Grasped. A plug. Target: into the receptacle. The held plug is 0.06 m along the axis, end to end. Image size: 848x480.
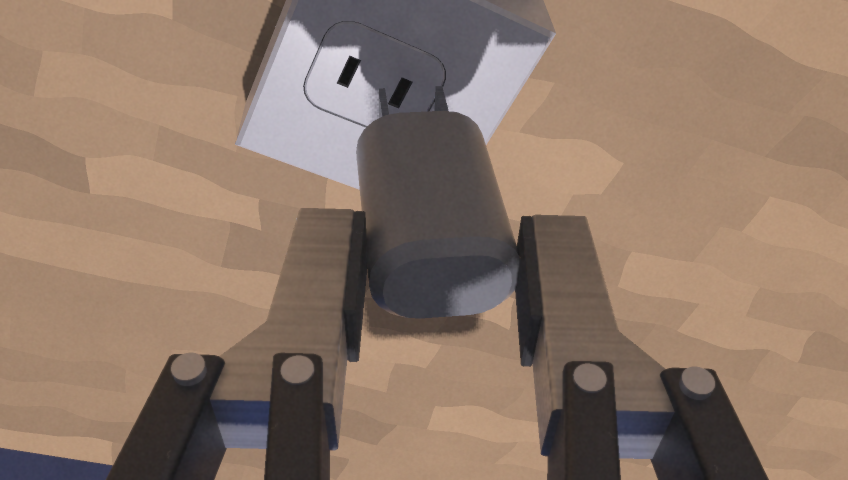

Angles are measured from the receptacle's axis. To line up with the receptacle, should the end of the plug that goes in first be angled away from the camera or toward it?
away

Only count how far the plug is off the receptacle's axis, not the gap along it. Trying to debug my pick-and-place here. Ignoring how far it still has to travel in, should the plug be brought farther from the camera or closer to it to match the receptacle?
Closer

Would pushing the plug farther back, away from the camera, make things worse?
Yes

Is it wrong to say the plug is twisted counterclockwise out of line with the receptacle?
No

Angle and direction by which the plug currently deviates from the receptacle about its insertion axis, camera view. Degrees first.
25° counterclockwise

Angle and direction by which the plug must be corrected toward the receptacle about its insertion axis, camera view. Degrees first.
25° clockwise

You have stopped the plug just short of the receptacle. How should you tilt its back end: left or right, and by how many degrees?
Left, 5°

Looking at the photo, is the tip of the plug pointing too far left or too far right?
It's pointing too far left.

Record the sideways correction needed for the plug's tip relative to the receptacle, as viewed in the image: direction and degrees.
Right, 5°

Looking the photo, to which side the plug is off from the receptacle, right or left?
Right

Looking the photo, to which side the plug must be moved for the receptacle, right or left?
Left
